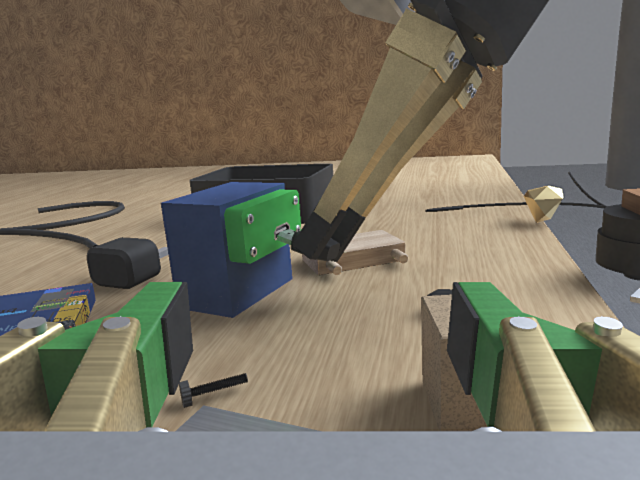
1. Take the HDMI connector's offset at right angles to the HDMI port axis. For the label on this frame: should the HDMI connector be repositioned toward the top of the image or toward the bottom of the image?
Top

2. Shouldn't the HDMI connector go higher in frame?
Yes

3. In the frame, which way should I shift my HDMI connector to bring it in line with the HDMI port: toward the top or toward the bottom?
top

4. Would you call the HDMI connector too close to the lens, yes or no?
Yes

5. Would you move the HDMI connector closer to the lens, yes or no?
No

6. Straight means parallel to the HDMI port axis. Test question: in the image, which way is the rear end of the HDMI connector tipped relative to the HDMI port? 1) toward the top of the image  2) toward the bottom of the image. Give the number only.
2

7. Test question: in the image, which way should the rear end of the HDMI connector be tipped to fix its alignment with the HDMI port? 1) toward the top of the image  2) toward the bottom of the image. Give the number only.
1

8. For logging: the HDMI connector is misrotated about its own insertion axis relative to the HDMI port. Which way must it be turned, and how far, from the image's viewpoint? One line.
counterclockwise 6.9 degrees

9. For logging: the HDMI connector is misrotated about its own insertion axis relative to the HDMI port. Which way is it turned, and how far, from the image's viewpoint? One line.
clockwise 6.9 degrees

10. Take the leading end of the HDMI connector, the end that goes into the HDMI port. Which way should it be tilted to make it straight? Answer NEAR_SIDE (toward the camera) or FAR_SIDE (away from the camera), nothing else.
FAR_SIDE

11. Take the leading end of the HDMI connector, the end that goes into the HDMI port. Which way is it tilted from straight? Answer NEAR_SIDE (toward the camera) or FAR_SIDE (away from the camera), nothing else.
NEAR_SIDE

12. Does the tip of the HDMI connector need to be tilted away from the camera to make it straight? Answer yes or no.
yes
